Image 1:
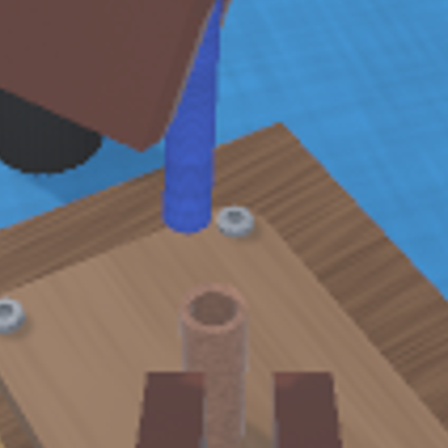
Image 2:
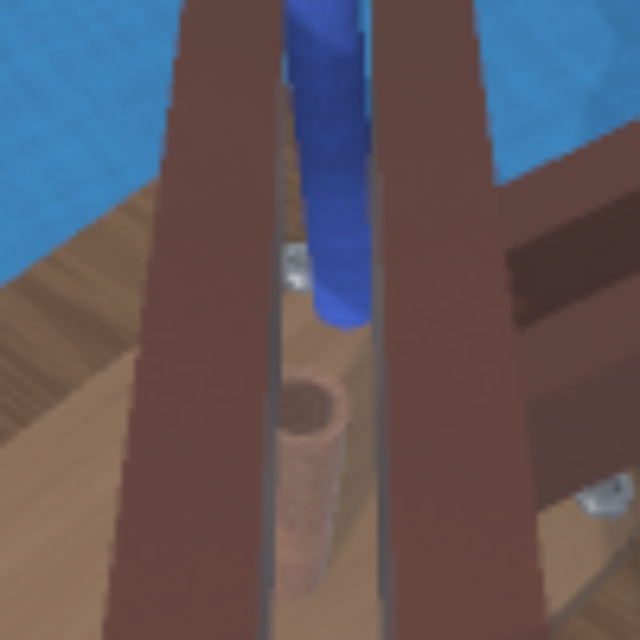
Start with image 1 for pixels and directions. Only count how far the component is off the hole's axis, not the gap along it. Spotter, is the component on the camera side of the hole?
Yes
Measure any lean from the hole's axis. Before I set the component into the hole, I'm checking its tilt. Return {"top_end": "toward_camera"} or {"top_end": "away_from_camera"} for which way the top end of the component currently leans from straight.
{"top_end": "away_from_camera"}
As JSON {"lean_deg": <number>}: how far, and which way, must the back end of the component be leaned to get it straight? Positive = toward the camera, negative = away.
{"lean_deg": 8}
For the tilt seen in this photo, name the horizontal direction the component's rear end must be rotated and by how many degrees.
Left, 3°
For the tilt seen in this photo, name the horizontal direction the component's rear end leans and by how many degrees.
Right, 3°
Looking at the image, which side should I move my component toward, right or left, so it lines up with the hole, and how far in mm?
Right, 3.3 mm
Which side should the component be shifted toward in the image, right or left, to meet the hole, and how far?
Right, 3.3 mm
